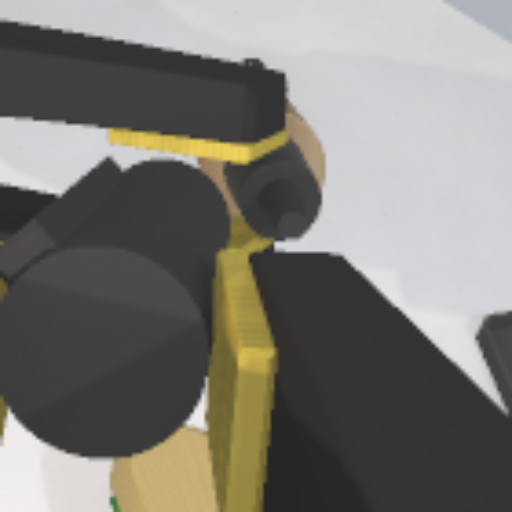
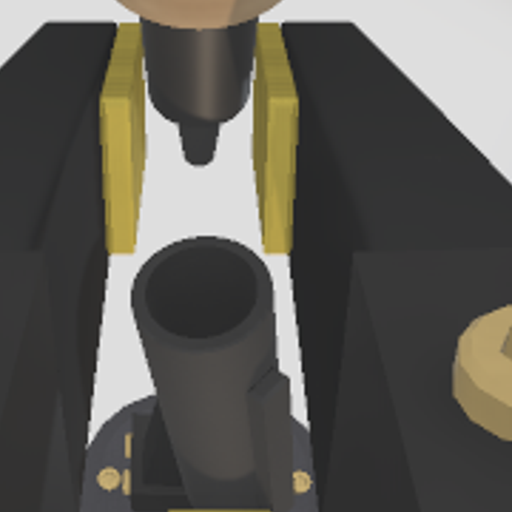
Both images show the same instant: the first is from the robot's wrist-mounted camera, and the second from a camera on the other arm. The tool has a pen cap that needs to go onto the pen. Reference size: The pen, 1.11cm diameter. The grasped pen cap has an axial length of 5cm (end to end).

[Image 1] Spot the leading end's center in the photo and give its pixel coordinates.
(163, 225)
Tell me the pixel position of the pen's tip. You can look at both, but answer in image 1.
(293, 225)
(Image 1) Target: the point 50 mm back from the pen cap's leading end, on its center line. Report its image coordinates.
(99, 353)
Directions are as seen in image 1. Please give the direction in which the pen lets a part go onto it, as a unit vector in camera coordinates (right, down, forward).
[0.01, -0.36, 0.93]
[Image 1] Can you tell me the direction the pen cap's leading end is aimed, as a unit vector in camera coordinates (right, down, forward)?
[0.13, -0.26, 0.96]
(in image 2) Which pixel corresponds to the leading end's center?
(201, 290)
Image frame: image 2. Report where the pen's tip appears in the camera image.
(199, 154)
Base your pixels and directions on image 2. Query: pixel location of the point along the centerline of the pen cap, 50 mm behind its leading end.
(234, 480)
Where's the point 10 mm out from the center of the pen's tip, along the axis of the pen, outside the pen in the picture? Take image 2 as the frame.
(199, 204)
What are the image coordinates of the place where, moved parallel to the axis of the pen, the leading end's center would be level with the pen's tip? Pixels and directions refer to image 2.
(201, 274)
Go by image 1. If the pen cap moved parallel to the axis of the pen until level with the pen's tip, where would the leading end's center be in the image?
(162, 217)
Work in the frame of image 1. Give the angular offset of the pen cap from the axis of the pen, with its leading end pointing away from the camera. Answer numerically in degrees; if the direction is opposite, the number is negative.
+8
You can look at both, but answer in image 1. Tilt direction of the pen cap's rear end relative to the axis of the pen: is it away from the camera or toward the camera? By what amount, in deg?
toward, 8°
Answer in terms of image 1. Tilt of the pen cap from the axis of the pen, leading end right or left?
right
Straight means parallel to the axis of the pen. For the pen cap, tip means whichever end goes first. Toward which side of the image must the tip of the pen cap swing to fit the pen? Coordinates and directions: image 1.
Left
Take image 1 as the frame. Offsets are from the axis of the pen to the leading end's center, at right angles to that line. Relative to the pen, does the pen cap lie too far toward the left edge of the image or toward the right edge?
It lies too far toward the left edge.
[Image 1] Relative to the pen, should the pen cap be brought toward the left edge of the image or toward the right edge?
It should be brought toward the right edge.
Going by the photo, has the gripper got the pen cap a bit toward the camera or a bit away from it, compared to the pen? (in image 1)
A bit toward the camera, 5.6 mm.
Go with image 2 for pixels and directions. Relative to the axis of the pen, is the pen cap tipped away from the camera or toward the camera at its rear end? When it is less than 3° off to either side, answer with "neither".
toward
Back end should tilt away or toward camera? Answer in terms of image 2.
away
